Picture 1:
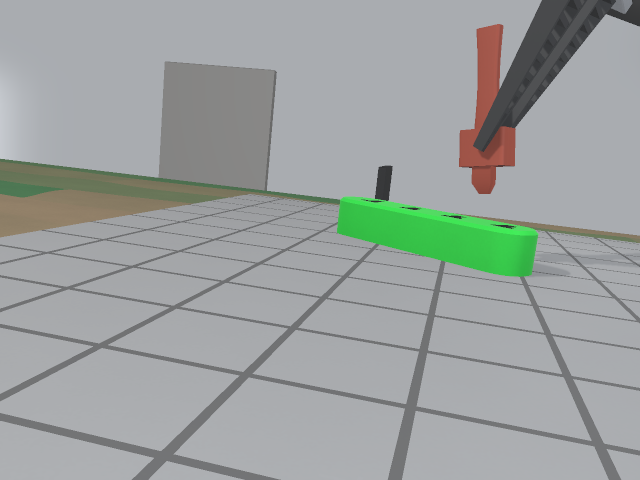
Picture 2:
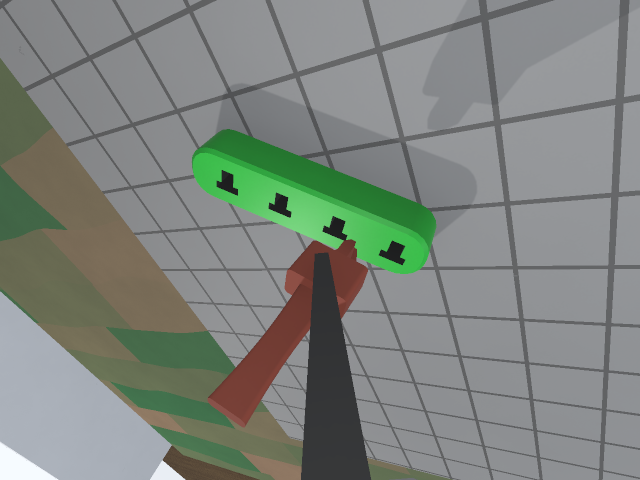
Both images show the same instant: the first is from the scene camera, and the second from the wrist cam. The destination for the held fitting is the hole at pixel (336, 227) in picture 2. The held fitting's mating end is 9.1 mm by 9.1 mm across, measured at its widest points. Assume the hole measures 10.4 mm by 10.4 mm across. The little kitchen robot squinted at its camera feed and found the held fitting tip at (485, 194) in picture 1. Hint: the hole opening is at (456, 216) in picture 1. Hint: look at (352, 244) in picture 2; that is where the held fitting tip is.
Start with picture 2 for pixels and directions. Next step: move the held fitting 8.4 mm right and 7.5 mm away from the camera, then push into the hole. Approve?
Not yet. That move goes the wrong way. Swing the held fitting's rear end 7.7° right, pivoting on its tip. Move the held fitting 8.4 mm left and 7.5 mm away from the camera. Then push it straight in.

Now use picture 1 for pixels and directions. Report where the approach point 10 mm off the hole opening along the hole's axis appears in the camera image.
(459, 194)

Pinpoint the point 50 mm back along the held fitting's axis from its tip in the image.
(488, 79)

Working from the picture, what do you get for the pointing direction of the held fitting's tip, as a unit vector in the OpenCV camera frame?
[0.00, 1.00, 0.07]

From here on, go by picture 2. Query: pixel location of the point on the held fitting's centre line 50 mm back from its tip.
(275, 346)

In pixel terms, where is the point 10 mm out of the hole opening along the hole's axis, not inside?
(327, 243)

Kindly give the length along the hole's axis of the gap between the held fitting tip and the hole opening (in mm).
11.6 mm

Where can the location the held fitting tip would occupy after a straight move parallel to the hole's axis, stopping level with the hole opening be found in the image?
(361, 225)

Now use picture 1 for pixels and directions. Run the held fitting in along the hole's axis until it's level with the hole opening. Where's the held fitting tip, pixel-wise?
(482, 219)

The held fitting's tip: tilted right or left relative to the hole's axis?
Right

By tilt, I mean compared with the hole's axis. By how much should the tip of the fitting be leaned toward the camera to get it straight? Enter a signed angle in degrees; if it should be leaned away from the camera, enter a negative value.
-3.9°

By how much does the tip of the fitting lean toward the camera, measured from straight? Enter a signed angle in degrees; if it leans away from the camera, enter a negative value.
3.9°
